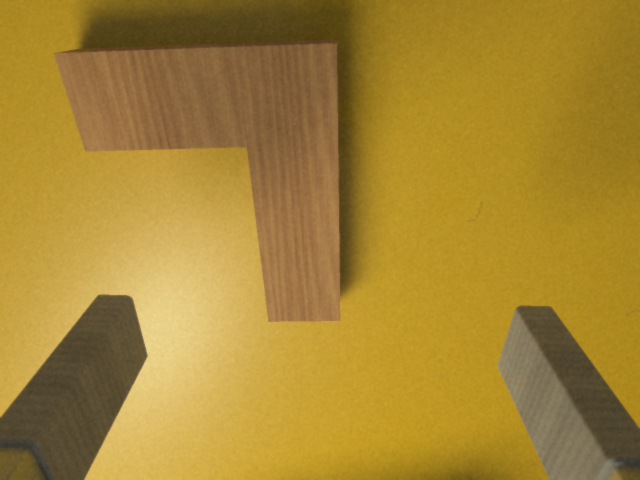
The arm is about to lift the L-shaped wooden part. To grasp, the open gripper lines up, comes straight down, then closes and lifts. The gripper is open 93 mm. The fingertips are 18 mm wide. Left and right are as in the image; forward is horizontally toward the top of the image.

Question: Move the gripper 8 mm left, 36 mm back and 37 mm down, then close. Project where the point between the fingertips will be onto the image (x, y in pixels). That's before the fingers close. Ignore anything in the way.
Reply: [303, 337]

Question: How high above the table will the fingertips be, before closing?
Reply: 4 mm

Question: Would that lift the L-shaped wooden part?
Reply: No.

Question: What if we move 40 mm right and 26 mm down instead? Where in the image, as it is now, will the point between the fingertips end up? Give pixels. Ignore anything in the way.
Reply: [452, 276]

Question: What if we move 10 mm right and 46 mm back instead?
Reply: [355, 445]
